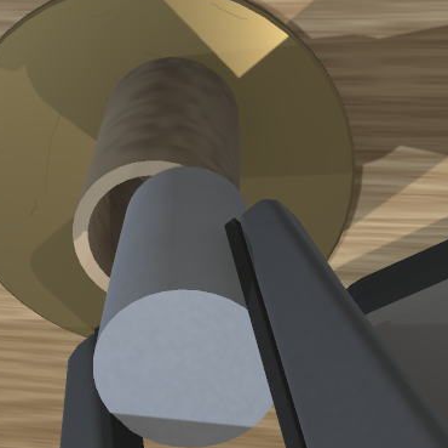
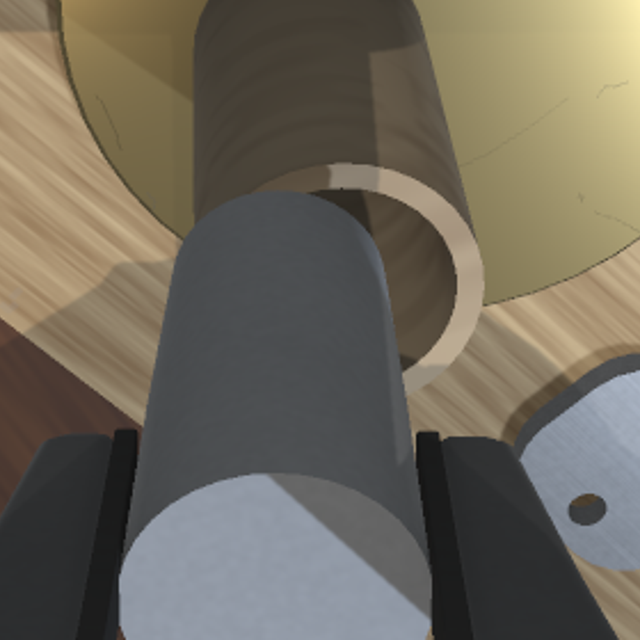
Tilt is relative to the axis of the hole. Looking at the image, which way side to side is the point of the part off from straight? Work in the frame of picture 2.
Right

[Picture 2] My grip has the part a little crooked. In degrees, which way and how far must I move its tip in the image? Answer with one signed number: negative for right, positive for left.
3°

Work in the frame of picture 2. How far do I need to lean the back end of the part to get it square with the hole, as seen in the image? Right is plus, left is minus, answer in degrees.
3°

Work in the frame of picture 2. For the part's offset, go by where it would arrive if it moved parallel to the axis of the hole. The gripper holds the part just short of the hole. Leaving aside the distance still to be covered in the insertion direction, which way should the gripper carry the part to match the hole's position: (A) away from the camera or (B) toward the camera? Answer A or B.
A

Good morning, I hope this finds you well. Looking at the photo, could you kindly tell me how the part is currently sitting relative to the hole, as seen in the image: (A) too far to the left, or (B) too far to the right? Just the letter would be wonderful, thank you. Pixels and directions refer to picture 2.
A

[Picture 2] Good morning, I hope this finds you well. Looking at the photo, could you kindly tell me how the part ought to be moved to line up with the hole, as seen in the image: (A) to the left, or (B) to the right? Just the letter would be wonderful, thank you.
B

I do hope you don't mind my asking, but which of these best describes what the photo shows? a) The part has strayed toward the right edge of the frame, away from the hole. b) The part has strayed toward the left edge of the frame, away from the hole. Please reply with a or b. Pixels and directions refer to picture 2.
b
